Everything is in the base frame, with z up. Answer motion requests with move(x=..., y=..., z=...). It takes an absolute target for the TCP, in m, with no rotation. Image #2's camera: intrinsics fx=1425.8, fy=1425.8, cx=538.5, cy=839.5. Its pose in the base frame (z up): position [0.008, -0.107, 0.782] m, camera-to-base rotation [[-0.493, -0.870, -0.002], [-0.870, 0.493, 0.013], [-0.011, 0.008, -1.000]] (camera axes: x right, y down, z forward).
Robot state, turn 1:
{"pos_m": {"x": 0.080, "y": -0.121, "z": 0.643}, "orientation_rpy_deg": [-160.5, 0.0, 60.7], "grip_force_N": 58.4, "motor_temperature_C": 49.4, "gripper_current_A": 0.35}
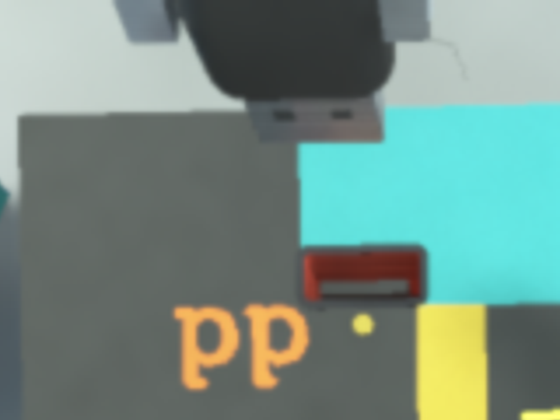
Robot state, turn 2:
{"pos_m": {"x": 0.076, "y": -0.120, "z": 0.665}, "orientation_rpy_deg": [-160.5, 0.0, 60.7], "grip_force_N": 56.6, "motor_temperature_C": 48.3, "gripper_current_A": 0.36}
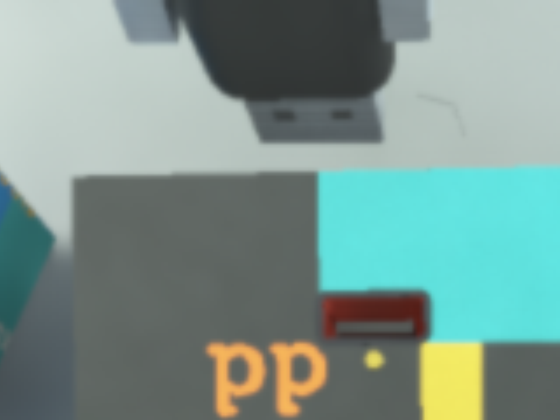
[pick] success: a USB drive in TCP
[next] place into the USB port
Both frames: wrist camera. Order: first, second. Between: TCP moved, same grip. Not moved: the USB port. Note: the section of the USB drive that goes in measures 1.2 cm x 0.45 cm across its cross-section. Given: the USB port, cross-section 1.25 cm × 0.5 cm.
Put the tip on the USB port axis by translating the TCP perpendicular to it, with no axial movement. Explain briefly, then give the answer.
Now at {"x": 0.076, "y": -0.120, "z": 0.665}
Move by {"x": -0.004, "y": 0.002, "z": 0.000}
x: 0.076 - 0.004 = 0.072
y: -0.120 + 0.002 = -0.118
z: 0.665 + 0.000 = 0.665
=> move(x=0.072, y=-0.118, z=0.665)

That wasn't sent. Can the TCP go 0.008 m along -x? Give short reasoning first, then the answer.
Now at {"x": 0.076, "y": -0.120, "z": 0.665}
Move by {"x": -0.008, "y": 0.000, "z": 0.000}
x: 0.076 - 0.008 = 0.068
y: -0.120 + 0.000 = -0.120
z: 0.665 + 0.000 = 0.665
=> move(x=0.068, y=-0.120, z=0.665)

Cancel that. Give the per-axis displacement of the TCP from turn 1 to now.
{"x": -0.004, "y": 0.001, "z": 0.022}
